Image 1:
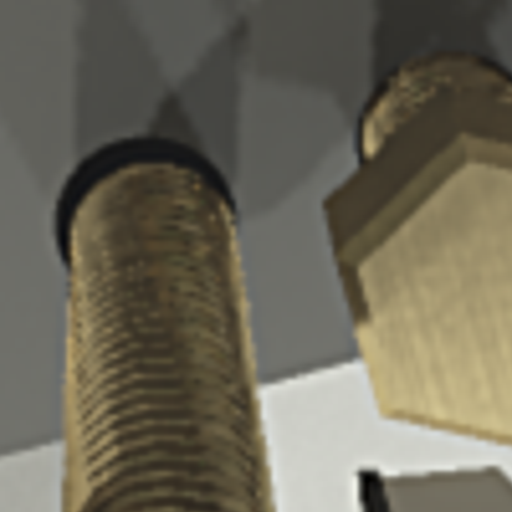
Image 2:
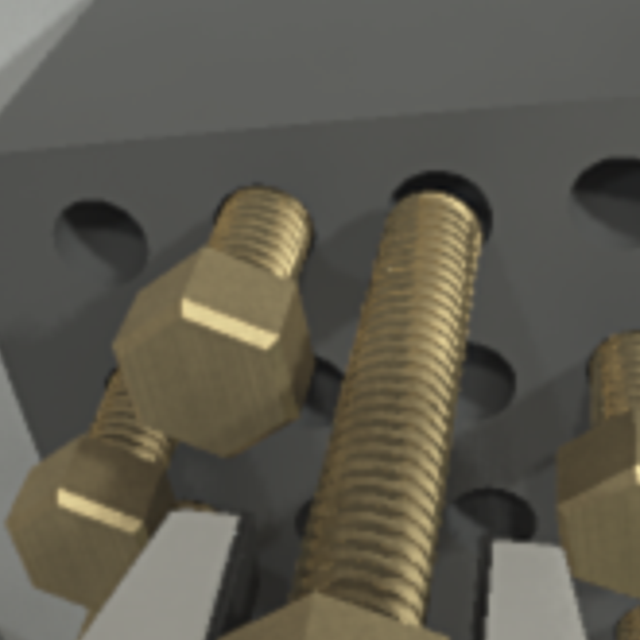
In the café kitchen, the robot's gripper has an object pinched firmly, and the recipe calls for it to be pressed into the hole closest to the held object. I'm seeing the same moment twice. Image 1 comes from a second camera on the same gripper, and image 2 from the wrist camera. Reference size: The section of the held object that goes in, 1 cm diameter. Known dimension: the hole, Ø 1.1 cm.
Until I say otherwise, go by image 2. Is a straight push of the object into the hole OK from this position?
Yes. It's lined up and straight, so slide it straight in.
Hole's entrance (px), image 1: (145, 224)
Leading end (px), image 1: (153, 239)
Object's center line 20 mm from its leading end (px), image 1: (160, 368)
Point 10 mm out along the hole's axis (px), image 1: (147, 282)
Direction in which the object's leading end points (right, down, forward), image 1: [0.00, -0.23, 0.97]
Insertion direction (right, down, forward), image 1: [0.00, -0.23, 0.97]
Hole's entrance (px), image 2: (439, 217)
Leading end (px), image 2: (432, 232)
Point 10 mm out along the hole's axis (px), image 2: (429, 270)
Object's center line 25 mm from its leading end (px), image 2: (402, 383)
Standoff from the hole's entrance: 2.9 mm
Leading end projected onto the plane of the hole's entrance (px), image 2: (435, 217)
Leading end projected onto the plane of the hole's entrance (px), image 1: (152, 222)
